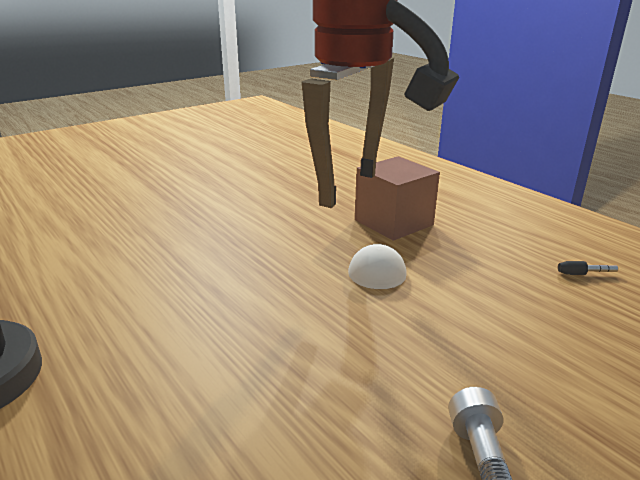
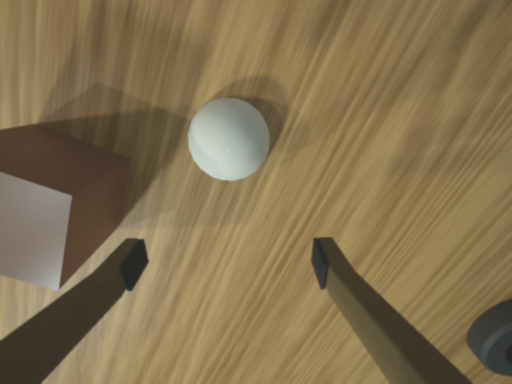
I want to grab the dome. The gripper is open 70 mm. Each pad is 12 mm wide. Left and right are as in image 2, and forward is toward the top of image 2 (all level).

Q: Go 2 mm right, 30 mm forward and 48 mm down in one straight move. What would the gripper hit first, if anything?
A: Nothing
